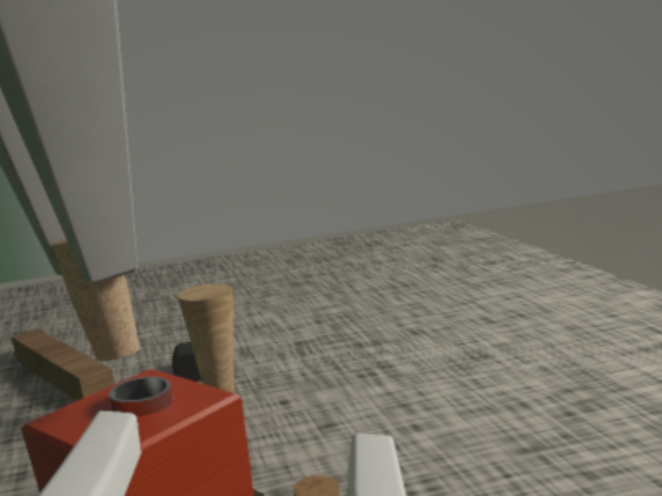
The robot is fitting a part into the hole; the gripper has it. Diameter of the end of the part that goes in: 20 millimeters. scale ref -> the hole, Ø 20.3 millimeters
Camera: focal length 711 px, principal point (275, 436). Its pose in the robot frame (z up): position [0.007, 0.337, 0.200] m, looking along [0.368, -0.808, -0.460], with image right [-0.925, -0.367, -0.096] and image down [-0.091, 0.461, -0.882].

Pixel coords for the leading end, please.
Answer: (118, 353)

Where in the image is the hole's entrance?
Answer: (139, 388)

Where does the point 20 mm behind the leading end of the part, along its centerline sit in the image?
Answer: (101, 299)

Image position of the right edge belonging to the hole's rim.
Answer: (166, 383)

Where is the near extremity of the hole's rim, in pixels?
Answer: (142, 399)

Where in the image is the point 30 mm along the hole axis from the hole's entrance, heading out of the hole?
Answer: (124, 311)

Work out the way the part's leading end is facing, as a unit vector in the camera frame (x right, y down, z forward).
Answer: [0.21, 0.90, 0.39]

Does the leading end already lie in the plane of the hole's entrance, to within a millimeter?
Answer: no

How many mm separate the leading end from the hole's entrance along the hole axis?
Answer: 14.9 mm

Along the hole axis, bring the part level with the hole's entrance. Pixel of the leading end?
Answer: (125, 390)

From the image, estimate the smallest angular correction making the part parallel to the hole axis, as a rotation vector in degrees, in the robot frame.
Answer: [-1, -7, 0]

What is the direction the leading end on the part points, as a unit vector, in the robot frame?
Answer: [-0.13, 0.02, -0.99]

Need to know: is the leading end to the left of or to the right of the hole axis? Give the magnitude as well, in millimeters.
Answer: left, 5.2 mm

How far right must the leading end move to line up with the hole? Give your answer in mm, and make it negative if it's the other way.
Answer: 5.2

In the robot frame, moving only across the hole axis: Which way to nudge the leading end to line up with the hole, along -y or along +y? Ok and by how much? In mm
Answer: -y, 2.4 mm

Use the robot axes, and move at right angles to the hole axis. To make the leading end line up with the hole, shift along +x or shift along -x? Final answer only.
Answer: -x
